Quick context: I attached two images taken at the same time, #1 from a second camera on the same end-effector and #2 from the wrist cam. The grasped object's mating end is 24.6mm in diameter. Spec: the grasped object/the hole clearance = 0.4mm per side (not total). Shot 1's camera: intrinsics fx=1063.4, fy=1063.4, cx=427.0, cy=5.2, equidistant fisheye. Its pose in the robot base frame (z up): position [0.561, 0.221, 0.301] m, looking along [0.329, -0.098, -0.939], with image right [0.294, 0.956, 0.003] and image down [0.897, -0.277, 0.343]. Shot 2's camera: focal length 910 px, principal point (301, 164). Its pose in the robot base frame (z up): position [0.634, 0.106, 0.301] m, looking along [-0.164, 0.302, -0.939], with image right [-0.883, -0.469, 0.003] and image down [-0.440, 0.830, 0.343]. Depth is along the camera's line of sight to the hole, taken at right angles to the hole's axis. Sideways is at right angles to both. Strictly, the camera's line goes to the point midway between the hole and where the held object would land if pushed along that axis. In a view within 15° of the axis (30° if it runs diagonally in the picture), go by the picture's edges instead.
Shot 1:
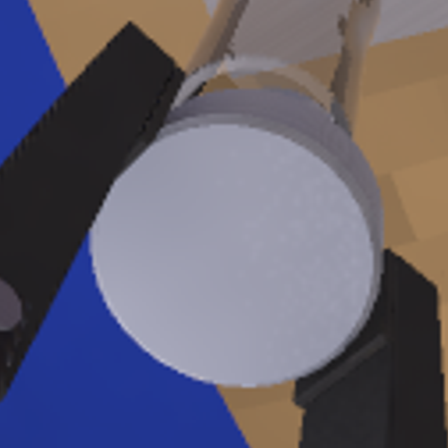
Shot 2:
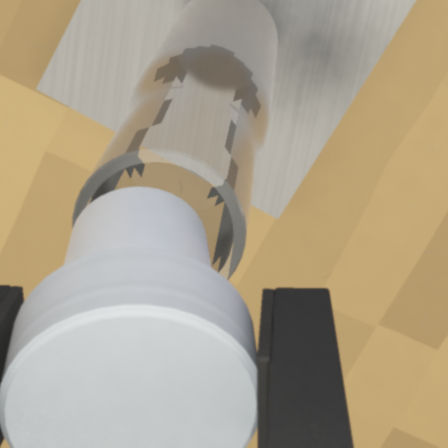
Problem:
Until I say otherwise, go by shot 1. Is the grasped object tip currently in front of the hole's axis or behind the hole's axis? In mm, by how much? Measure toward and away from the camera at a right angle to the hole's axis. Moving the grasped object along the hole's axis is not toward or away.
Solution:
0 mm

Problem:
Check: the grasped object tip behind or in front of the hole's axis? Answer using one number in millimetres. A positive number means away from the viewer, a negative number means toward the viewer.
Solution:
0

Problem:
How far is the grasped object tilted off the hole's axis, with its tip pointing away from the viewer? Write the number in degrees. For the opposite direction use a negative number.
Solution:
11.4

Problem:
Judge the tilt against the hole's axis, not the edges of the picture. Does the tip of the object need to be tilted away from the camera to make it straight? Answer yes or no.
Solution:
no
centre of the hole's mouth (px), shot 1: (255, 145)
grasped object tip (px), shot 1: (273, 160)
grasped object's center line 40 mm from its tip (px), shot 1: (232, 260)
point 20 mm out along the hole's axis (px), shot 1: (234, 213)
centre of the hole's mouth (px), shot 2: (159, 231)
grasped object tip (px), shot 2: (139, 244)
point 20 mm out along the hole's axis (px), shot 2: (140, 286)
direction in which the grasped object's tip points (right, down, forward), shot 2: [-0.13, -0.48, 0.87]
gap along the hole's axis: 2 mm
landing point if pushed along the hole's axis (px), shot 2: (141, 238)
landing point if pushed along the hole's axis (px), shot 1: (275, 152)

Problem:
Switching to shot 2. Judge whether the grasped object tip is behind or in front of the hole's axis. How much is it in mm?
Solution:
behind, 2 mm
